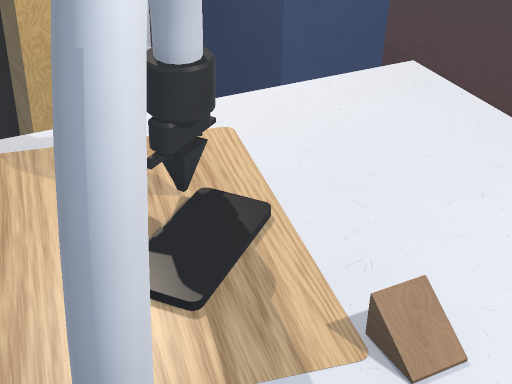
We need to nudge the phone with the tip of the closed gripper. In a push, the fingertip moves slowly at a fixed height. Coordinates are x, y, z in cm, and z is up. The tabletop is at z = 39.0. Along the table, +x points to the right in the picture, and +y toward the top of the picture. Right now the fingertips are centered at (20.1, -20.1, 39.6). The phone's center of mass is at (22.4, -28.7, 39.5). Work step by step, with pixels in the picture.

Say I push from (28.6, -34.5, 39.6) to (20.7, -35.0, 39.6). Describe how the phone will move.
Center of mass: (200, 242)
Path: (271, 284) to (174, 286)
Looking along the push, its line passes 6.2 cm left of the center of mass.
Pushing on the left turns it clockwise.
Answer: It slides, and turns clockwise by about 20° (seen from above).
